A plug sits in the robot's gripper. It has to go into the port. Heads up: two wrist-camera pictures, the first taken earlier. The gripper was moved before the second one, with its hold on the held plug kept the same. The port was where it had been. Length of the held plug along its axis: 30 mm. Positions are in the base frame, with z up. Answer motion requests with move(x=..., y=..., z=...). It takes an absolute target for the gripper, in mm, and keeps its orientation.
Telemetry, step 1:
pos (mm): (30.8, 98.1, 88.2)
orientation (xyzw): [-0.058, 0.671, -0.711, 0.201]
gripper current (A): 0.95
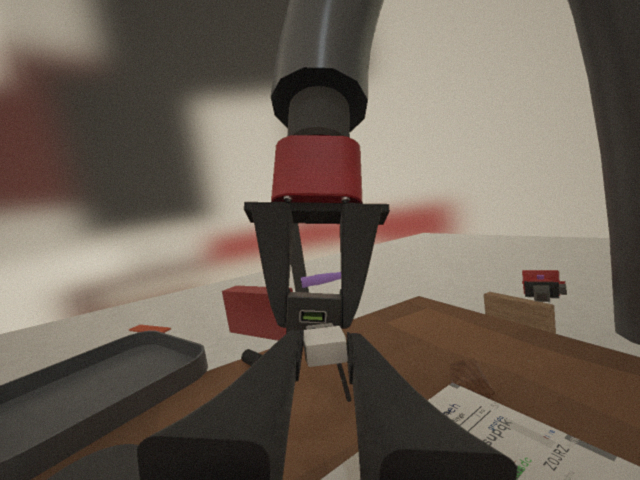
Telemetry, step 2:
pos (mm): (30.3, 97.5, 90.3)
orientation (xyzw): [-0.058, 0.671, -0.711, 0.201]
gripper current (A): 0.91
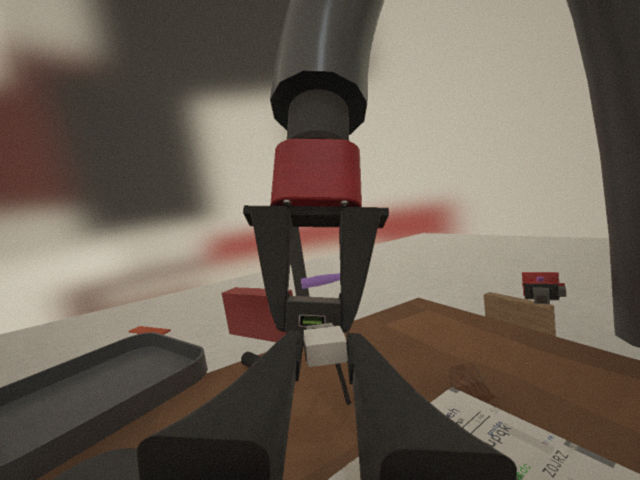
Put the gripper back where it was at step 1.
move(x=30.8, y=98.1, z=88.2)
